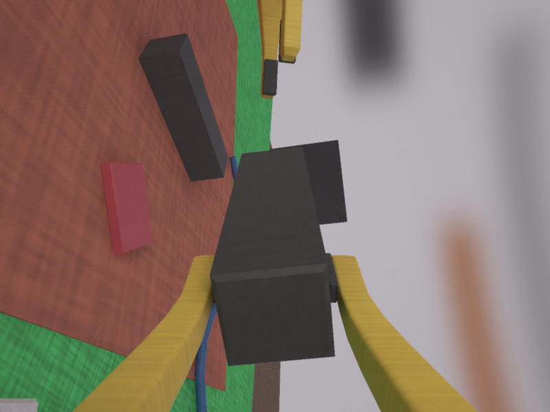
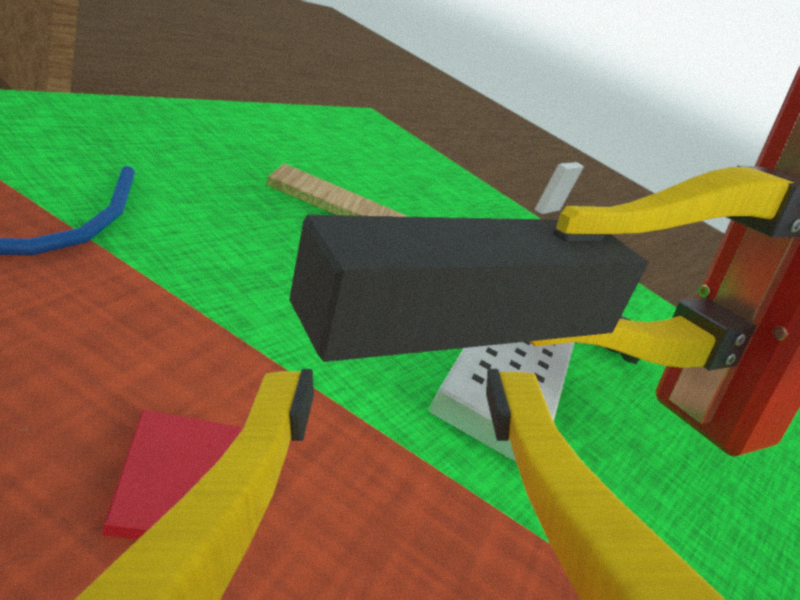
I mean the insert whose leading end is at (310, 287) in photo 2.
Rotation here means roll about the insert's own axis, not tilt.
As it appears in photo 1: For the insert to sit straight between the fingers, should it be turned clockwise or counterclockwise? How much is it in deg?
Clockwise, 6.6°
